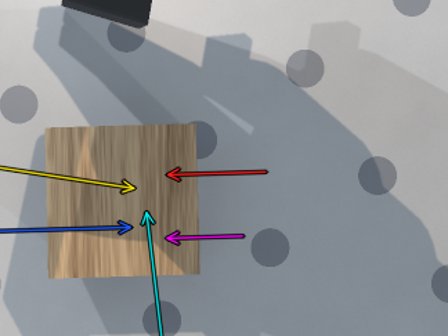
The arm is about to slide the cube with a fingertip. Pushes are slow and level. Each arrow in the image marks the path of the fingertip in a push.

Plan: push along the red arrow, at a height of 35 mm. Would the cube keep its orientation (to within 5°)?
No.
